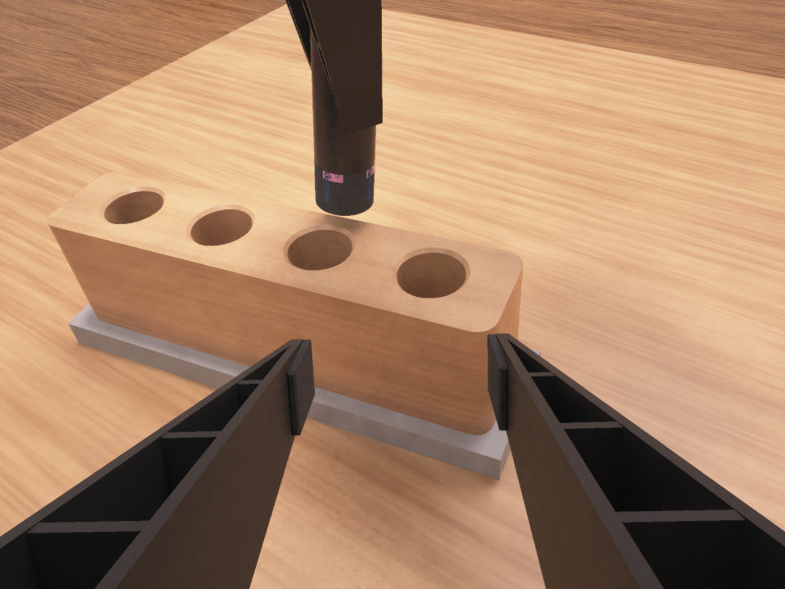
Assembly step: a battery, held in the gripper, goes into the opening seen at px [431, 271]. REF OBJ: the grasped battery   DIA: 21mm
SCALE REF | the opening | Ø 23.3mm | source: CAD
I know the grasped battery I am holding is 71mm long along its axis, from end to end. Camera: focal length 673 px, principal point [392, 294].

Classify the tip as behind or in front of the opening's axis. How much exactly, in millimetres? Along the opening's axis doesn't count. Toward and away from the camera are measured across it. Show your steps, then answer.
Tip at [344, 200], opening at [431, 271]
Gap along the axis ≈ 8.2 mm
Pushed straight in, it lands at [347, 219]
Its miss has a component of 60.9 px away from the viewer
Scale that way ≈ 1.76 px/mm
Offset = 60.9 / 1.76 = 34.6 mm
Answer: 34.6 mm behind
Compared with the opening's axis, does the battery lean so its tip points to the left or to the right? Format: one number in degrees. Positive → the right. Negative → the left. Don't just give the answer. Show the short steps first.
Tip at [344, 200]
20 mm back along its center line: [344, 150]
If it were straight, that would be at [337, 151]
The difference has a component of 7.4 px to the right
At about 2.93 px/mm, that's 7.4 / 2.93 = 2.5 mm
Its upper end leans asin(2.5 / 20) = 7° that way, so its tip points to the left
Answer: -7
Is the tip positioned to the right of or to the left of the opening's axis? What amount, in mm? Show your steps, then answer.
Tip at [344, 200], opening at [431, 271]
Gap along the axis ≈ 8.2 mm
Pushed straight in, it lands at [347, 219]
Its miss has a component of 77.6 px to the left
Scale that way ≈ 2.86 px/mm
Offset = 77.6 / 2.86 = 27.1 mm
Answer: 27.1 mm left
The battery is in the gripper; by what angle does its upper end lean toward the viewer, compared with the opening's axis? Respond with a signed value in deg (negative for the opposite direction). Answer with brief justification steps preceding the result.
Tip at [344, 200]
20 mm back along its center line: [344, 150]
If it were straight, that would be at [337, 151]
The difference has a component of 0.8 px away from the viewer
At about 1.5 px/mm, that's 0.8 / 1.5 = 0.5 mm
Its upper end leans asin(0.5 / 20) = 1° that way, so its tip points toward the viewer
Answer: -1
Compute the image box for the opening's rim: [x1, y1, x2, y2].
[396, 249, 466, 295]
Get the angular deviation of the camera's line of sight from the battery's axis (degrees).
58
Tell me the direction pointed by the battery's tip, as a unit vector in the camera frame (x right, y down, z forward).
[-0.05, 0.76, 0.65]
